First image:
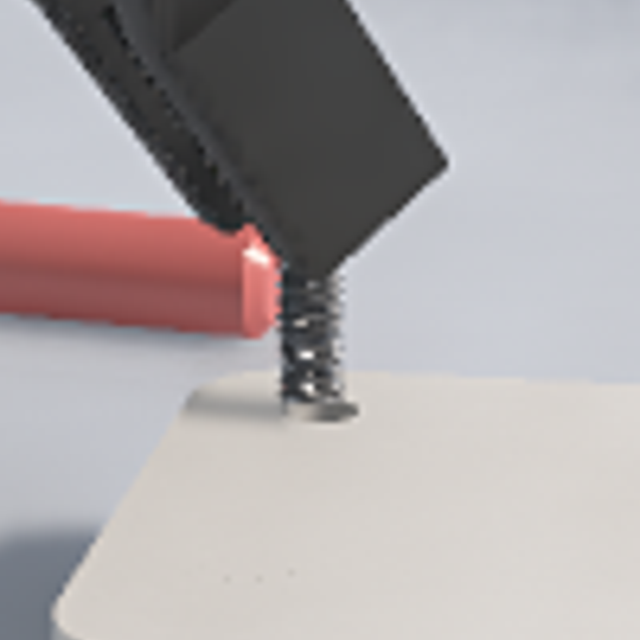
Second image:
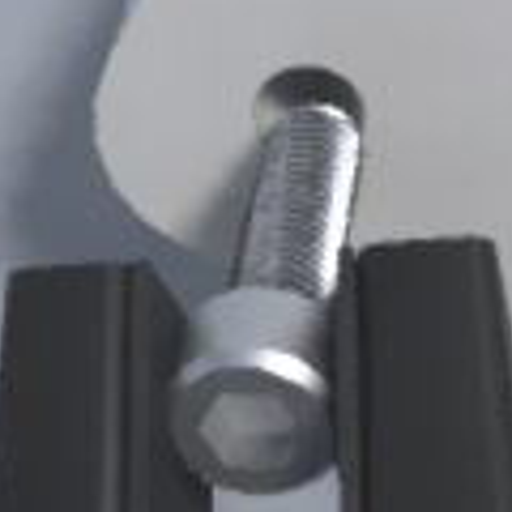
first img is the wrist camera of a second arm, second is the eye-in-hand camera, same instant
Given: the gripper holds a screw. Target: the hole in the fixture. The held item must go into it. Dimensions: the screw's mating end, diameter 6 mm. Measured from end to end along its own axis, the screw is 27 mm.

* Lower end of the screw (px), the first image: (311, 396)
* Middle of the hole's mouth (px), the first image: (320, 410)
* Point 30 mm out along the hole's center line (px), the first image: (321, 71)
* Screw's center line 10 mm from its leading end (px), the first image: (309, 285)
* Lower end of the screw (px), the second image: (316, 145)
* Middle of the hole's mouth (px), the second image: (308, 116)
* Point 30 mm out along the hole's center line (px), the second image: (255, 427)
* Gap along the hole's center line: 1.5 mm
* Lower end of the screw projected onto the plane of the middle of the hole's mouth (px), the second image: (318, 132)
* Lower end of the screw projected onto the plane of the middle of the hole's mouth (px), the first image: (310, 413)
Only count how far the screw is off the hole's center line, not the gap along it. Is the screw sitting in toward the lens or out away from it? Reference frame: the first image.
in
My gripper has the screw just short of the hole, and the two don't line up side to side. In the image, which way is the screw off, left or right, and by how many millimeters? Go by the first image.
Left, 0.8 mm
